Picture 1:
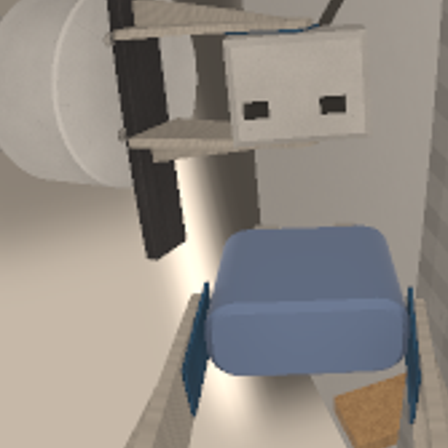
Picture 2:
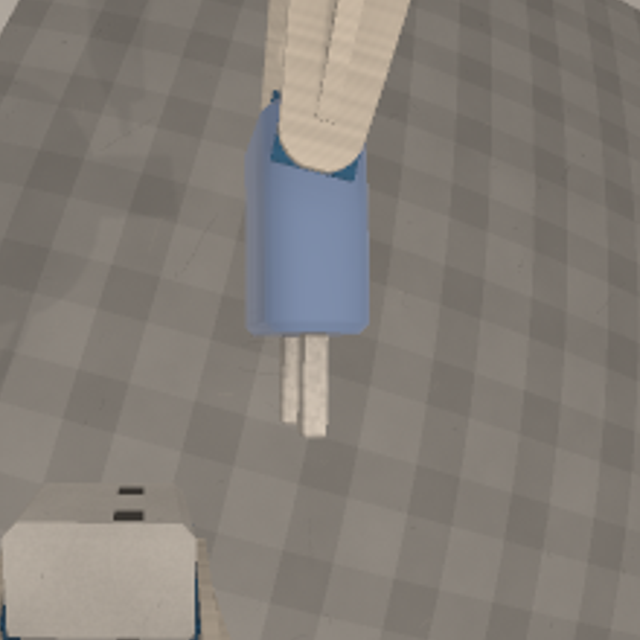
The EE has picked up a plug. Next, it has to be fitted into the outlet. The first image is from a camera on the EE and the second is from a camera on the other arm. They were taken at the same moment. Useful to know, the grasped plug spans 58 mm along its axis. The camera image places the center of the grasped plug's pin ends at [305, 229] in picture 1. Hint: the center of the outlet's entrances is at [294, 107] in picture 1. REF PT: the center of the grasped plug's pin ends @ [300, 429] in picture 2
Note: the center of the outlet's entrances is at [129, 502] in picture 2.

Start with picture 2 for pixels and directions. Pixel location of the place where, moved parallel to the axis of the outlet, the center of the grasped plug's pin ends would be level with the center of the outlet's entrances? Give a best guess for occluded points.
[297, 500]
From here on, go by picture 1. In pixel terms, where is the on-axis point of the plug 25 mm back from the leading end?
[306, 270]
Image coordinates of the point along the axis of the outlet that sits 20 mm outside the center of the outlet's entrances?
[293, 124]
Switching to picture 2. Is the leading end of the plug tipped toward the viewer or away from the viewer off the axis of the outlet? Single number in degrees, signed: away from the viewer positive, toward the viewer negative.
0
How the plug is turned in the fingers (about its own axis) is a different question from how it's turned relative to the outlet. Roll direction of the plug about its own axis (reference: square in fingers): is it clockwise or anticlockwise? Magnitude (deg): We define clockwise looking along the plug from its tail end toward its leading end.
2 degrees anticlockwise
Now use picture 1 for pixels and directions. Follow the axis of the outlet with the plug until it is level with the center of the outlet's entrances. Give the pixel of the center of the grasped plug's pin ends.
[305, 211]
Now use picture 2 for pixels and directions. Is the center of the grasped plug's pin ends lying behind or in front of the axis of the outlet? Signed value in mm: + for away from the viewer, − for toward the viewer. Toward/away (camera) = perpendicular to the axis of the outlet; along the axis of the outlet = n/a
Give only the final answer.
3.9
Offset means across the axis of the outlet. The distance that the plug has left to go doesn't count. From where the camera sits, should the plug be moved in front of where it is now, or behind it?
in front
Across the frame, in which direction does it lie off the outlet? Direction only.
right
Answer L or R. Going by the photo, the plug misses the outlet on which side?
R
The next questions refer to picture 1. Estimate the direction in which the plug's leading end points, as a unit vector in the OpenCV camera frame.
[-0.04, -0.38, 0.93]
